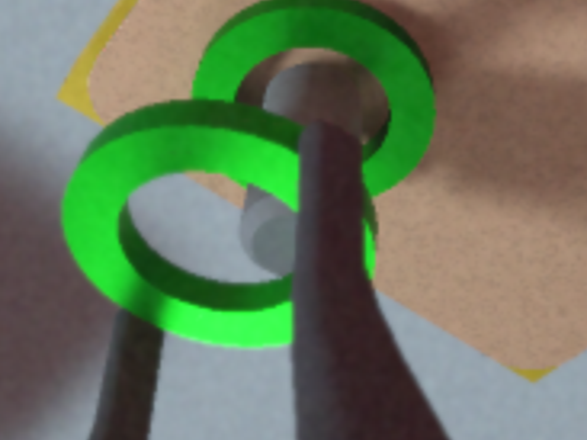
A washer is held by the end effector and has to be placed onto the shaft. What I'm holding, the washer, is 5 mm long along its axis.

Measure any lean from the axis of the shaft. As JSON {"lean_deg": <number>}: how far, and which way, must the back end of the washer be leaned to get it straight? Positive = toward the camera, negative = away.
{"lean_deg": 5}

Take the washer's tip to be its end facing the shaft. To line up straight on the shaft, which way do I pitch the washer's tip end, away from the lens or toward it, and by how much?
Away from the lens, 5°

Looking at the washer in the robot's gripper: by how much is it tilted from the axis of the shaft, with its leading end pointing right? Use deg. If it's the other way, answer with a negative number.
+3

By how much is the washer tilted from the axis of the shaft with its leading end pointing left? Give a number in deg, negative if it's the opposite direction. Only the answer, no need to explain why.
-3

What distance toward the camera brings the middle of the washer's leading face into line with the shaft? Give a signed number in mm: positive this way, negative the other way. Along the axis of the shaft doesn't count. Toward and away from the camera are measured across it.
-5

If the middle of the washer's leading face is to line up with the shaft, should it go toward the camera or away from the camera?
Away

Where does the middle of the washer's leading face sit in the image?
(224, 217)

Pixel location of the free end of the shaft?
(295, 247)

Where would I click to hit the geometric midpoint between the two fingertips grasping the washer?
(226, 228)

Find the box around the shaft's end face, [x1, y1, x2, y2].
[251, 214, 339, 279]

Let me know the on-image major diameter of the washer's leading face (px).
307

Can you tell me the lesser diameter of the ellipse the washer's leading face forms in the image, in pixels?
210

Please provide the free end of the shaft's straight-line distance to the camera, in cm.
12.3 cm

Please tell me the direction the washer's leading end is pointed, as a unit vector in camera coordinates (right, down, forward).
[0.15, -0.62, 0.77]

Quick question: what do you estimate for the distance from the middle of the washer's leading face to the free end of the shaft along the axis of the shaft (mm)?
2

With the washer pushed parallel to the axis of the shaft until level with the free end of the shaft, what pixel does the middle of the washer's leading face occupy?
(226, 206)

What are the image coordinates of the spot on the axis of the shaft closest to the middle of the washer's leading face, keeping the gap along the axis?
(294, 258)

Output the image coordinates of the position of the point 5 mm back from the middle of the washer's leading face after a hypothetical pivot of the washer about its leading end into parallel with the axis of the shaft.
(218, 244)
